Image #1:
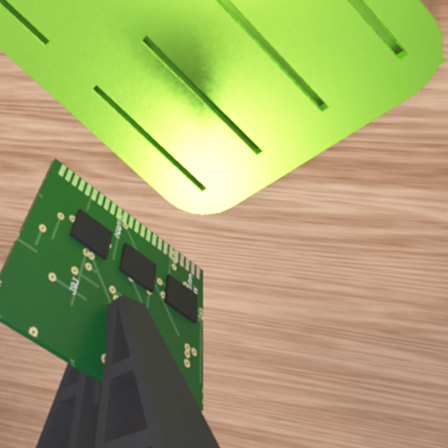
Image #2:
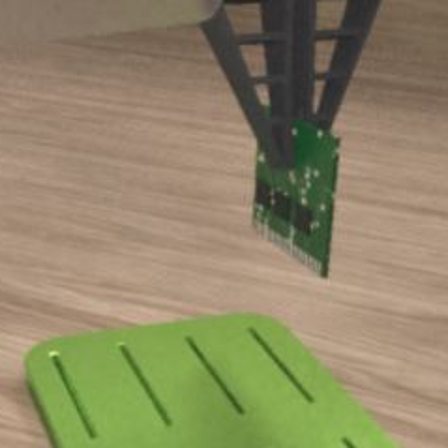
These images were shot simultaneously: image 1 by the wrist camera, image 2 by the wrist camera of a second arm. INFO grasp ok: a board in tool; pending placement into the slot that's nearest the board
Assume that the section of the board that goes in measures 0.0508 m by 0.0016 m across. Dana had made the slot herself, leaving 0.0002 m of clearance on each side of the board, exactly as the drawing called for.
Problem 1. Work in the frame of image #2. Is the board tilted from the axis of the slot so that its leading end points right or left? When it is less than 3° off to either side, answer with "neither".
neither
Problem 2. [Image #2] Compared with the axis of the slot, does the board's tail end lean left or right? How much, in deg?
left, 1°
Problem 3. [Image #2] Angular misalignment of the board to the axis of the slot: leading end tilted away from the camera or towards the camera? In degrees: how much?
towards, 5°
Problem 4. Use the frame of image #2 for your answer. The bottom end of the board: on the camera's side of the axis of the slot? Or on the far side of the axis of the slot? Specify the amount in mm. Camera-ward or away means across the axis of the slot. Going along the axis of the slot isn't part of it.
far side, 1.1 mm
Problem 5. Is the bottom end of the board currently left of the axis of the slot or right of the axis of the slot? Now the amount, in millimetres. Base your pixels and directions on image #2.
left, 0.6 mm
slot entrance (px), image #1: (151, 140)
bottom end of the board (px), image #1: (131, 218)
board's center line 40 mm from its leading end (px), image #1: (101, 379)
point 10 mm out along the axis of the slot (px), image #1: (146, 156)
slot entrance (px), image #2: (278, 361)
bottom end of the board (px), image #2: (287, 252)
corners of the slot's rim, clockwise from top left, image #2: (245, 327), (251, 326), (315, 400), (309, 401)
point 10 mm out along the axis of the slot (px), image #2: (281, 334)
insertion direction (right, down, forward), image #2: [-0.02, 0.85, 0.52]
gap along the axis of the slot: 38.4 mm
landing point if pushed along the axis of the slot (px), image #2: (277, 360)
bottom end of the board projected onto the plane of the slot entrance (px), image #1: (153, 142)
